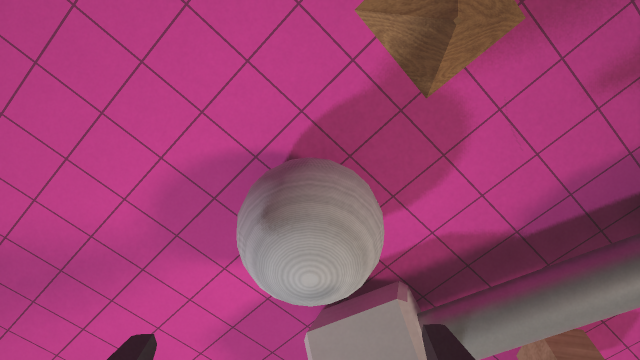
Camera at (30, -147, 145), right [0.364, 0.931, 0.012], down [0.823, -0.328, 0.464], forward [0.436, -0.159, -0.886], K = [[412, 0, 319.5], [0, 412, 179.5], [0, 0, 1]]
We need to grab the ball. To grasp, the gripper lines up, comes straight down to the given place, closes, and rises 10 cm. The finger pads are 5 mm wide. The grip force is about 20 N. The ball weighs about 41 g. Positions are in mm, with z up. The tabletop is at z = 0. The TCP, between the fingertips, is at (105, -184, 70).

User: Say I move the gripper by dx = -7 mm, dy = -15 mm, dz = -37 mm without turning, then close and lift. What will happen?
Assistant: A finger hits the ball on the way in.
